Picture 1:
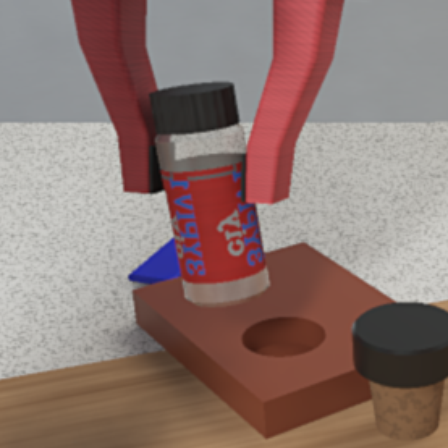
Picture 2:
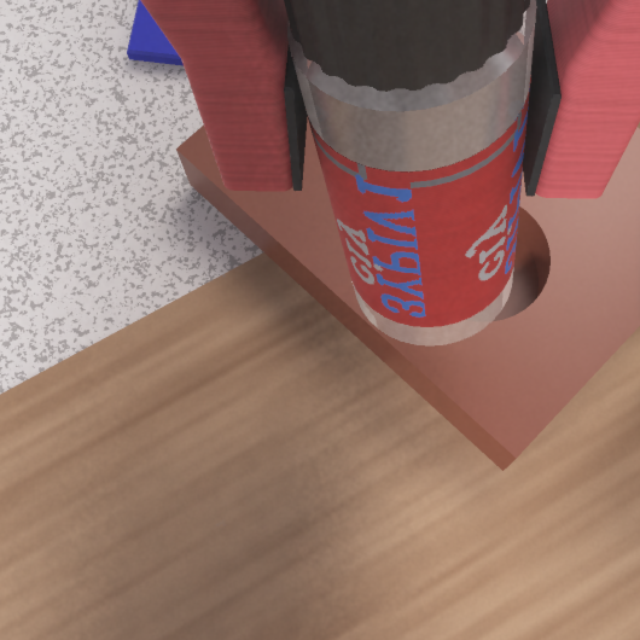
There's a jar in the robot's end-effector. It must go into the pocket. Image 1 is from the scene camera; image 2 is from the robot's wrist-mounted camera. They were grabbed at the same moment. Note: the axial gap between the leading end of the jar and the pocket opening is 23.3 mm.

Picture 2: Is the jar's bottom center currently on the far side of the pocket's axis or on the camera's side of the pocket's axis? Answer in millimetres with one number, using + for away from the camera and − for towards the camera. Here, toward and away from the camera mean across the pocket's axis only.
-19.2

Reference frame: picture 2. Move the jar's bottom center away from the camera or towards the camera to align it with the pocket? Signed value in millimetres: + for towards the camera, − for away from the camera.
-19.2

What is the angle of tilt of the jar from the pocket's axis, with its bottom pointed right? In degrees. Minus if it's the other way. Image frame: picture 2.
+10

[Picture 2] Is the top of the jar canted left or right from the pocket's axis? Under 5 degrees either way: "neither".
Left

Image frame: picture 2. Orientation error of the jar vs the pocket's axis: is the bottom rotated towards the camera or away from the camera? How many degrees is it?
6 degrees towards

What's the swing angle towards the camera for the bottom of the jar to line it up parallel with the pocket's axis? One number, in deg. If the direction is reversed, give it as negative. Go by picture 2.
-6
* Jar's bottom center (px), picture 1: [228, 295]
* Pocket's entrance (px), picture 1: [283, 336]
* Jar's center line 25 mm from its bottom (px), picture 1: [215, 222]
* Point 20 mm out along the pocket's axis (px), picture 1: [280, 285]
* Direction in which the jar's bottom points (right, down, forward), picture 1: [0.09, 0.93, 0.35]
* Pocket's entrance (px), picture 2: [481, 256]
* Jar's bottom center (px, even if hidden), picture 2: [433, 281]
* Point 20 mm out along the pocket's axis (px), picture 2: [498, 208]
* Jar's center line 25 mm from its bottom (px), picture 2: [424, 188]
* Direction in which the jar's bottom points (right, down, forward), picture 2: [0.12, 0.36, 0.92]
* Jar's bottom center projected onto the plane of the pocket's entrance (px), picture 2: [422, 328]
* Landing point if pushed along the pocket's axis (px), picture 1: [234, 355]
